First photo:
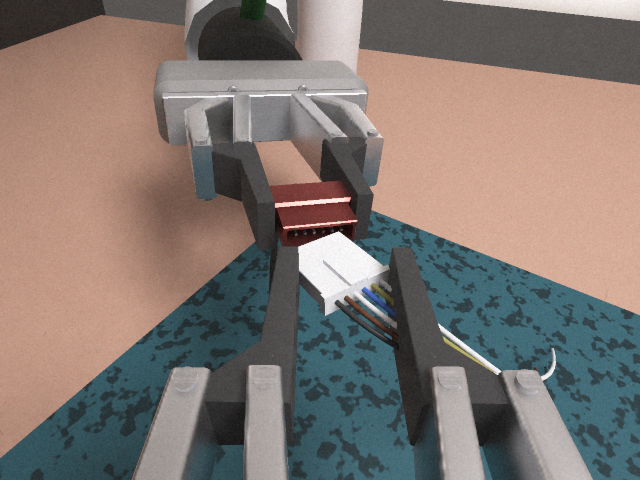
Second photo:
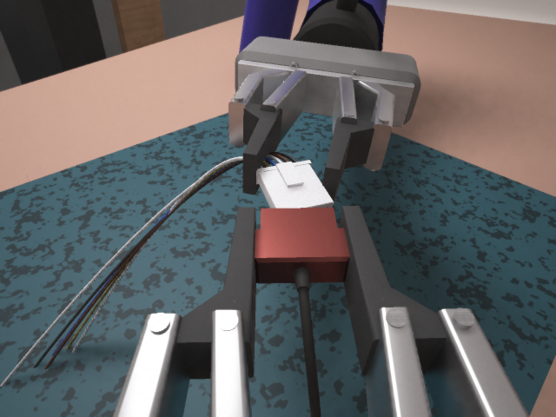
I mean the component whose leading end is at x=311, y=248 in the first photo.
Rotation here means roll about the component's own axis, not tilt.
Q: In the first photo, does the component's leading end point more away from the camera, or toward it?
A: Away
